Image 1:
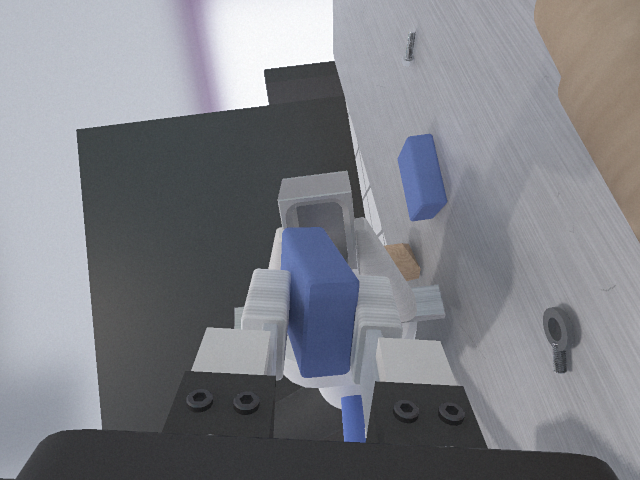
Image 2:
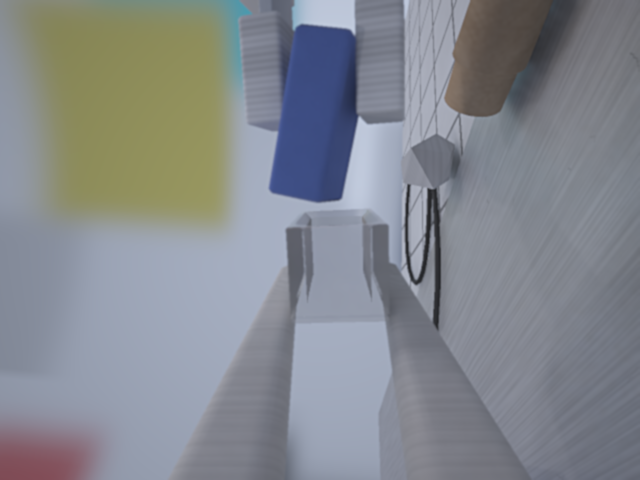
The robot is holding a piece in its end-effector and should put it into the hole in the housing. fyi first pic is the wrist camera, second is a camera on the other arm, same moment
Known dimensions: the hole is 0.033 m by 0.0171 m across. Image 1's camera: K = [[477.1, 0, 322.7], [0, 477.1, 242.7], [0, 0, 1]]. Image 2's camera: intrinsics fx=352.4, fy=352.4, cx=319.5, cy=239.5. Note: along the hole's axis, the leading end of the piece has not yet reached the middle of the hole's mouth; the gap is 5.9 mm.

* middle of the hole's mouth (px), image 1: (322, 250)
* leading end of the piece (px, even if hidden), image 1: (301, 268)
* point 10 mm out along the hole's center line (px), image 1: (322, 264)
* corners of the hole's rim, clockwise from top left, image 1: (289, 209), (341, 202), (352, 289), (304, 294)
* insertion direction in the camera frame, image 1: [-0.01, -0.42, 0.91]
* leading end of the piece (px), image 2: (309, 197)
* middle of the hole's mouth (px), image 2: (336, 216)
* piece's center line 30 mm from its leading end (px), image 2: (329, 86)
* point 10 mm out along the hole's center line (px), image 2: (335, 181)
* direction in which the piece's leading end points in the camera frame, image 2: [-0.19, 0.97, 0.18]
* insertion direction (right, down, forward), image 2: [0.04, 0.98, 0.18]
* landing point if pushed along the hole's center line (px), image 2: (310, 218)
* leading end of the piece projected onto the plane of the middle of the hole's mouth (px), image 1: (301, 260)
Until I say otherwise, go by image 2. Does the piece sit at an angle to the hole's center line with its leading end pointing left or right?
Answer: left
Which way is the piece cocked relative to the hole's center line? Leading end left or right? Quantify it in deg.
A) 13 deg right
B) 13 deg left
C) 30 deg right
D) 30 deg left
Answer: B
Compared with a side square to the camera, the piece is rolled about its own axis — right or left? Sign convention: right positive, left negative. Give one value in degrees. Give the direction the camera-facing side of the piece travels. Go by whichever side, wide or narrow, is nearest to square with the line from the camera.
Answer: -15
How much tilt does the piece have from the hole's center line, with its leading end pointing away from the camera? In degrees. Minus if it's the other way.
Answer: 0
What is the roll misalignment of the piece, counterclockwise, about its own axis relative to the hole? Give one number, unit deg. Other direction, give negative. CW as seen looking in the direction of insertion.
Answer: -12
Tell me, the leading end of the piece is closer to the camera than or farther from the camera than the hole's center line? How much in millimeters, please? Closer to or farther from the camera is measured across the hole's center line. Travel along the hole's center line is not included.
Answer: closer, 2 mm
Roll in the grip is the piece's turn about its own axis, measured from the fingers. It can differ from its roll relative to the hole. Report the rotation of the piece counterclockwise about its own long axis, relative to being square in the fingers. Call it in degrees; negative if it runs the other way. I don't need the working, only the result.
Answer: 0
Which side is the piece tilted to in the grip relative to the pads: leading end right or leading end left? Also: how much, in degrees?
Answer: left, 13 deg
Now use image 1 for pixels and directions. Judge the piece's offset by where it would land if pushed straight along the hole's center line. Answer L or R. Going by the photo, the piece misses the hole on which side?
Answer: L
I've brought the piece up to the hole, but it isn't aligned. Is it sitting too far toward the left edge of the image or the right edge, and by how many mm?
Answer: The left edge, 7 mm
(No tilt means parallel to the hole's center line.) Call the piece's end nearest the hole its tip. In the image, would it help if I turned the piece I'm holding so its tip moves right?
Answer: Yes
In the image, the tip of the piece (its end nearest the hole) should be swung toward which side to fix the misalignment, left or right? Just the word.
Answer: right
